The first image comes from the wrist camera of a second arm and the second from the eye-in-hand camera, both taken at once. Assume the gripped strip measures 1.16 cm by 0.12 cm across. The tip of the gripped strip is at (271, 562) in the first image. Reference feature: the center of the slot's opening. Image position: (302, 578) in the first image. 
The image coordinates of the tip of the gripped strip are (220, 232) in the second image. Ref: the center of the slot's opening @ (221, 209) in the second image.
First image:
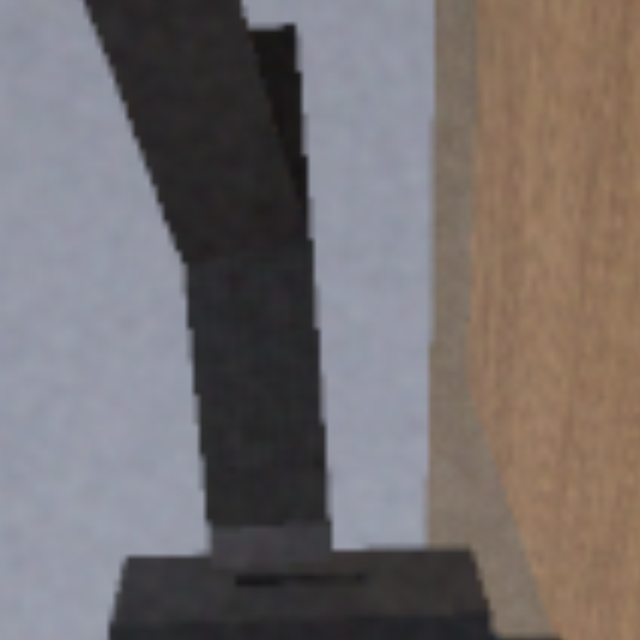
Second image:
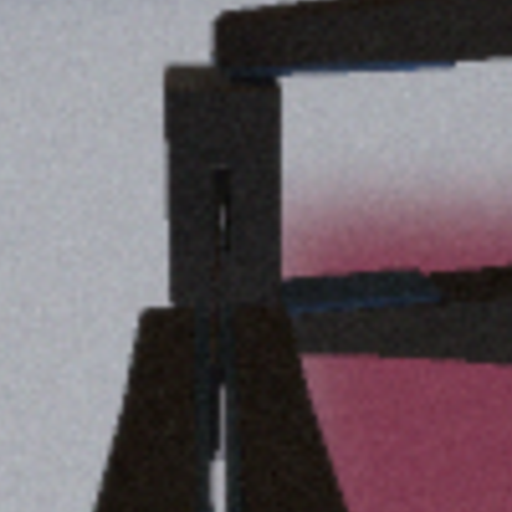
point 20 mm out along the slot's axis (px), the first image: (294, 379)
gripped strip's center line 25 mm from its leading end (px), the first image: (252, 308)
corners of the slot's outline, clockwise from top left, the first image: (237, 576), (366, 572), (367, 580), (237, 585)
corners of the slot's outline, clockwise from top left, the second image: (213, 166), (227, 166), (228, 250), (214, 250)
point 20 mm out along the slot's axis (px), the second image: (224, 261)
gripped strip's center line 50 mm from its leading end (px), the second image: (213, 410)
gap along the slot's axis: 2 mm
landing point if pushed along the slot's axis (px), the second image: (220, 228)
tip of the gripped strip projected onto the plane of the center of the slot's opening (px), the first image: (272, 578)
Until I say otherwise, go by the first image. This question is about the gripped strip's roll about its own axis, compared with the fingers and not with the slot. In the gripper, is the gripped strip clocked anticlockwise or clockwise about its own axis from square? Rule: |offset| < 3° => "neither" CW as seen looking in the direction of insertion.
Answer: neither
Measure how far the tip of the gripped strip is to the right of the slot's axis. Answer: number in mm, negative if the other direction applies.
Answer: -3
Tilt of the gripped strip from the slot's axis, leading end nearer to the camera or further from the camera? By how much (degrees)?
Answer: nearer, 2°
